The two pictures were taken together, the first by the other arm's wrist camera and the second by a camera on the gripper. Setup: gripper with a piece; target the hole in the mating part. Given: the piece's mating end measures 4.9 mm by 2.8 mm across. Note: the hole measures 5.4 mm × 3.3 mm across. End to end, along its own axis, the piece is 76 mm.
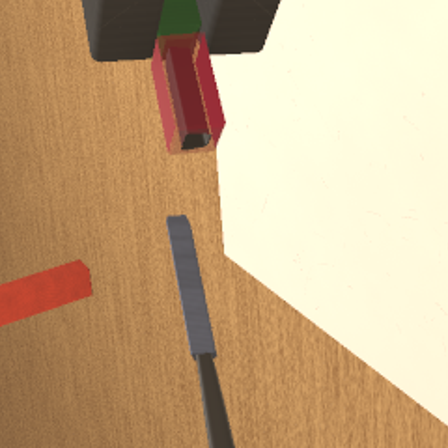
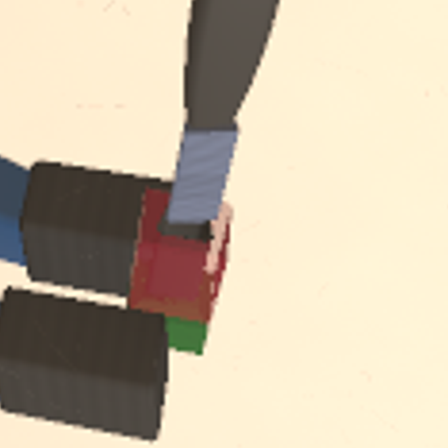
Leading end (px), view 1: (178, 219)
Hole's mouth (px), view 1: (196, 141)
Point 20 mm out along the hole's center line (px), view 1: (229, 291)
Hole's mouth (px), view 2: (186, 222)
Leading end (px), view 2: (189, 210)
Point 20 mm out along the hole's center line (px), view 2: (209, 118)
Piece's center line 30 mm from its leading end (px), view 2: (228, 30)
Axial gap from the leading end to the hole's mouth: 10.7 mm
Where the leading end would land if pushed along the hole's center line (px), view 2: (177, 262)
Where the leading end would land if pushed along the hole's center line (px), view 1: (163, 143)
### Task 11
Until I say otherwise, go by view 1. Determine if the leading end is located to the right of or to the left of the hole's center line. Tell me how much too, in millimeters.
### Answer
Left, 4.4 mm
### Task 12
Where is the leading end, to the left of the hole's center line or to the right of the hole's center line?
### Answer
Left
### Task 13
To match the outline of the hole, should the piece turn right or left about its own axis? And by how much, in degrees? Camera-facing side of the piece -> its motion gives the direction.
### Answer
Right, 14°
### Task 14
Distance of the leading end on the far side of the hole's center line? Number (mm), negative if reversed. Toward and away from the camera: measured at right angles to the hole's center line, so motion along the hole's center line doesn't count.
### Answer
-1.3
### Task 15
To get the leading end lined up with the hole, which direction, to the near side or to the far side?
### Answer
Far side
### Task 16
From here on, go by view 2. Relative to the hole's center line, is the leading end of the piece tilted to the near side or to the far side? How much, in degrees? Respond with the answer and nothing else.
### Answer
0°
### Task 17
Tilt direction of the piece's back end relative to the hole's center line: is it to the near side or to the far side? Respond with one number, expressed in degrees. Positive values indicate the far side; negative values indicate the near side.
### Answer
0
